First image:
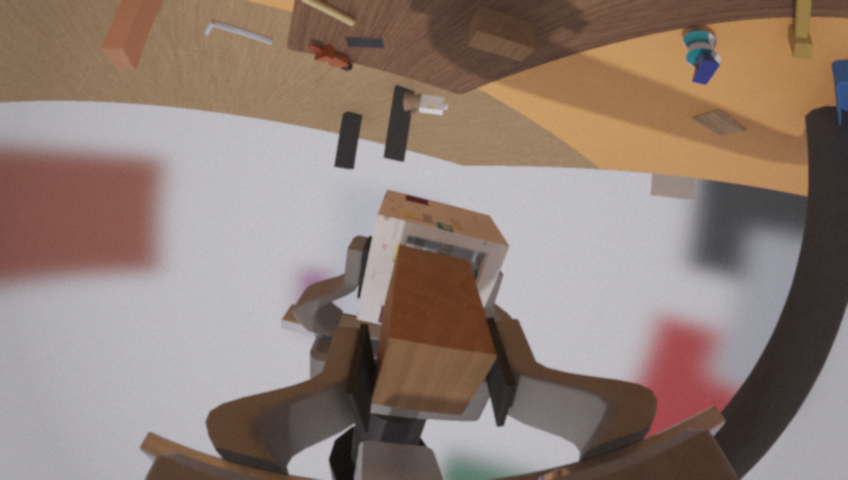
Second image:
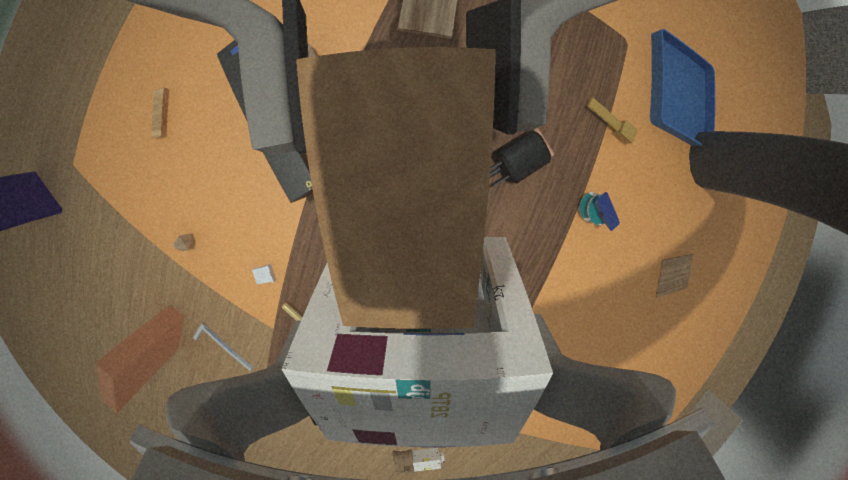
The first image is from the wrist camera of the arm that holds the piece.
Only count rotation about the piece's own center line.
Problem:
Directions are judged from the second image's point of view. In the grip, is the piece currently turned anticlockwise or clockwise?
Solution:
Clockwise

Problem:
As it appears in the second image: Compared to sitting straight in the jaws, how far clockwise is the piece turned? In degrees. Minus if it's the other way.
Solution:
17
